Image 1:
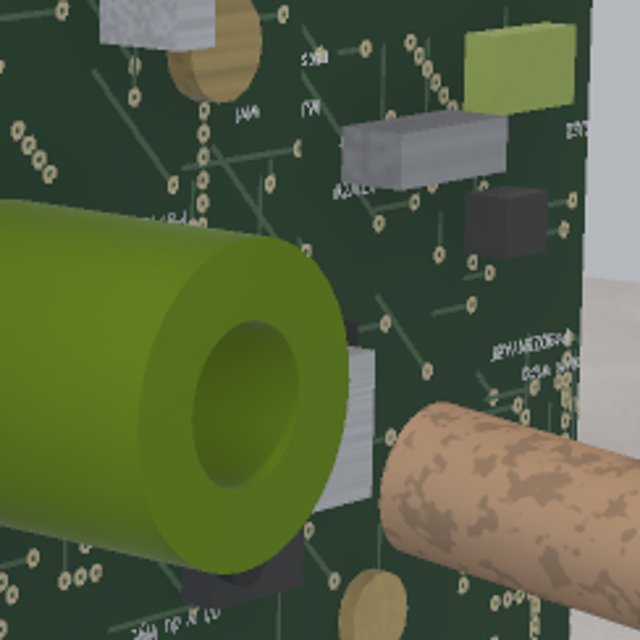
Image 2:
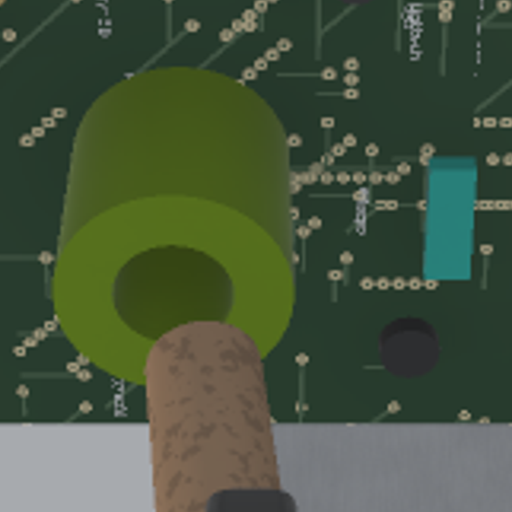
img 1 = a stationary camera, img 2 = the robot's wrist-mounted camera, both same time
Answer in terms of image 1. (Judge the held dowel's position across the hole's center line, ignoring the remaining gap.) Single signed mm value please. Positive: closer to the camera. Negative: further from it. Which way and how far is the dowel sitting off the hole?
-2.4

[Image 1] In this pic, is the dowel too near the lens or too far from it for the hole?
Too far

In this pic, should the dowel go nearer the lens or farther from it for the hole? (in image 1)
Nearer

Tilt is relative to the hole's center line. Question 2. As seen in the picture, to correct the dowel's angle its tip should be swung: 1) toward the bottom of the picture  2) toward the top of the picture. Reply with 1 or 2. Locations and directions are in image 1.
1

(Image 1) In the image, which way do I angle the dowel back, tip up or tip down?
Tip down

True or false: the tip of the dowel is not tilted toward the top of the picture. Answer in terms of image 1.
False

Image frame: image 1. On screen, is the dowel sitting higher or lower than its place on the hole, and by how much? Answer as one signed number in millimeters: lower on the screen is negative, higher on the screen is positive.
-1.8 mm

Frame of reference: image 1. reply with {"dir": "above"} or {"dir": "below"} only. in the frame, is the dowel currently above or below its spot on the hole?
{"dir": "below"}
